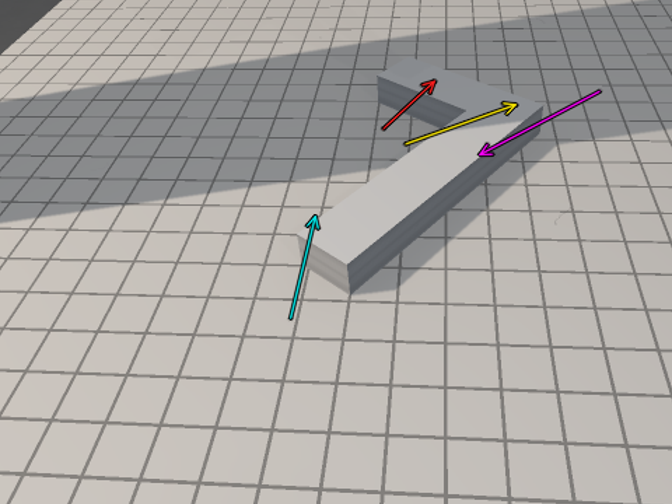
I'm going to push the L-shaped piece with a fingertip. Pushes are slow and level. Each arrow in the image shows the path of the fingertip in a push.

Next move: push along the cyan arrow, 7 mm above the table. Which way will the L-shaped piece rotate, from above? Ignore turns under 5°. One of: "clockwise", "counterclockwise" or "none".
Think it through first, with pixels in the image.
The push goes from [290, 318] to [315, 216].
In the image, it goes mostly up.
The center of mass is at [434, 150].
The push's line passes left of the center of mass.
Pushing up, left of the center of mass, turns it clockwise.
Answer: clockwise
